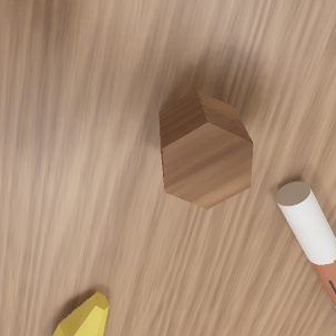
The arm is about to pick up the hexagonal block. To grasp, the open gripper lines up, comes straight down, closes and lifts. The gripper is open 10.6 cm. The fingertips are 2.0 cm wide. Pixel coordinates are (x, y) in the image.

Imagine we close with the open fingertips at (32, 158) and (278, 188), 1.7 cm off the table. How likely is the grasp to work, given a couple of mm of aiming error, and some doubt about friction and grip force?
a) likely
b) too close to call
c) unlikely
b
